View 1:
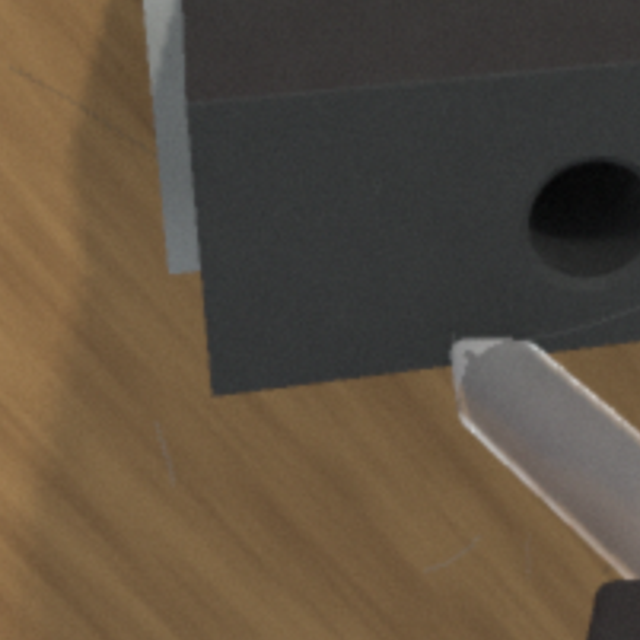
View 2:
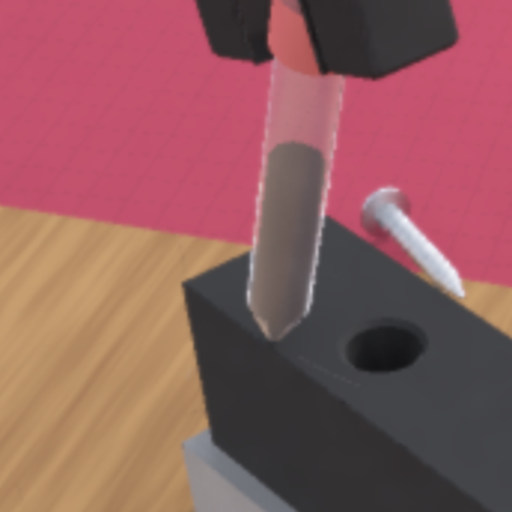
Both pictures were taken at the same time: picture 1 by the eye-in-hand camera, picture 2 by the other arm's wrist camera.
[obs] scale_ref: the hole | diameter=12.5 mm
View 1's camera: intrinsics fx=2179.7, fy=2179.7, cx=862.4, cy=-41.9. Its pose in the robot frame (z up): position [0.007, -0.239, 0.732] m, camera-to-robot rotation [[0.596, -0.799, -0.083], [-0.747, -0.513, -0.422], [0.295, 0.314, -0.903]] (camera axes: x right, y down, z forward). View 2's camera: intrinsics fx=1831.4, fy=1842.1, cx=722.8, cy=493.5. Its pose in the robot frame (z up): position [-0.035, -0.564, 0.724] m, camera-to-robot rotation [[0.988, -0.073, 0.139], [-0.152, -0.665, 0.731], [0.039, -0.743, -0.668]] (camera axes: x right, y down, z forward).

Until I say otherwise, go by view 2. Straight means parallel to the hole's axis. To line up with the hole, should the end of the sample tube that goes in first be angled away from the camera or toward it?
toward
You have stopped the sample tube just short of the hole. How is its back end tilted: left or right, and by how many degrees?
Right, 10°
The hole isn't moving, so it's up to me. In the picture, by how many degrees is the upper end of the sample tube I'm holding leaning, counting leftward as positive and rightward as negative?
-10°
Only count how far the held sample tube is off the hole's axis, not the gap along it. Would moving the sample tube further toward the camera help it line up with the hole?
Yes
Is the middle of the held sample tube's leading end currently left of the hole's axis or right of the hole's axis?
left
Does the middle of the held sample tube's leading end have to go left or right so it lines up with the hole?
right
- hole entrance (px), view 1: [594, 224]
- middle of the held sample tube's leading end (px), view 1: [462, 350]
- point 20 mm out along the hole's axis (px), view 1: [635, 319]
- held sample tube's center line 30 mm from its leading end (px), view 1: [617, 489]
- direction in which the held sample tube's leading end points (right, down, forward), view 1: [-0.59, -0.26, 0.76]
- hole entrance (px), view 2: [383, 344]
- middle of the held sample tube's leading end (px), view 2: [274, 335]
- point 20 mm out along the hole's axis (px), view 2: [372, 241]
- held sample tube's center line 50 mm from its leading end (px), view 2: [303, 114]
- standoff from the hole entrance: 1 mm
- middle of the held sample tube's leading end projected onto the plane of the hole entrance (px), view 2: [274, 338]
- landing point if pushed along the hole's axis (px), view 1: [461, 348]
